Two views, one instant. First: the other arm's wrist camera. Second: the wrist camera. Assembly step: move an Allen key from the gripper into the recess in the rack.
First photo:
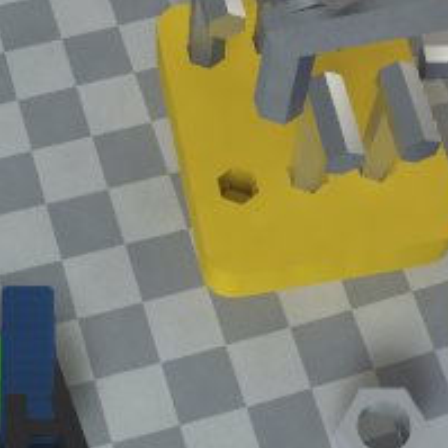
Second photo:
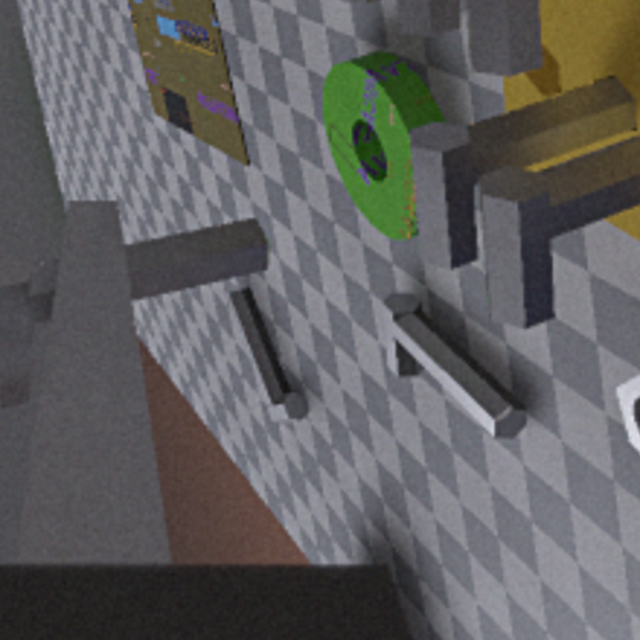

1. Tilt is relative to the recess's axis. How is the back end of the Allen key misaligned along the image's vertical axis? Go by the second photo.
Tilted up

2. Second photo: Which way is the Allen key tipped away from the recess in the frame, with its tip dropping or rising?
dropping

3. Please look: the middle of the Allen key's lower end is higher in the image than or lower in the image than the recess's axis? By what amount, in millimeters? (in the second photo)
Lower, 11 mm

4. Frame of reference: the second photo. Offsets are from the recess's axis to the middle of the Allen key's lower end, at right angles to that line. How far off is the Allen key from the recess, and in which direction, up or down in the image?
11 mm down

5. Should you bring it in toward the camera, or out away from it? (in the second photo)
In toward the camera

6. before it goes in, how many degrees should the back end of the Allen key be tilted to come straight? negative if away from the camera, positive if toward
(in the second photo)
-10.2°

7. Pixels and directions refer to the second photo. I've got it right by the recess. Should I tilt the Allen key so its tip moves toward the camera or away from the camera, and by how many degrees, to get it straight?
Tip toward the camera, 10.2°

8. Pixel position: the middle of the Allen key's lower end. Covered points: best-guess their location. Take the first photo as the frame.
(277, 108)

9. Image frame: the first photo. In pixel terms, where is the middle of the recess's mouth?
(238, 185)

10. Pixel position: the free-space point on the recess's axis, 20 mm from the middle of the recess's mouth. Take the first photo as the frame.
(246, 136)

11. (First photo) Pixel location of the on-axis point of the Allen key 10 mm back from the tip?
(286, 66)

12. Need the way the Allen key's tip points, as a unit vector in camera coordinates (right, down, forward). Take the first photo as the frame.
[0.01, 0.70, 0.71]

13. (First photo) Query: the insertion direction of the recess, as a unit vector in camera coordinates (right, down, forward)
[0.08, 0.55, 0.83]

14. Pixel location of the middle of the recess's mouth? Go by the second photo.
(542, 69)

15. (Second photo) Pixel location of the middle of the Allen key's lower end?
(257, 244)

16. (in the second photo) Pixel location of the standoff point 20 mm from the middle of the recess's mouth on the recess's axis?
(429, 107)

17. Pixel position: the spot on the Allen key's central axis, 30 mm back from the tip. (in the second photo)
(66, 286)

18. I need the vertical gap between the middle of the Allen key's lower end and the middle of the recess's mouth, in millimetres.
50 mm

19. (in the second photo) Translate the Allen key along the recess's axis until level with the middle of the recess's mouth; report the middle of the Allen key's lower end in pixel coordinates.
(545, 142)

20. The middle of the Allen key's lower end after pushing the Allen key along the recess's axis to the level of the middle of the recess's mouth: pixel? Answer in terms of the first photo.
(250, 238)

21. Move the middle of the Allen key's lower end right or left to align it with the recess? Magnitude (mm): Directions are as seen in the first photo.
Left, 5 mm
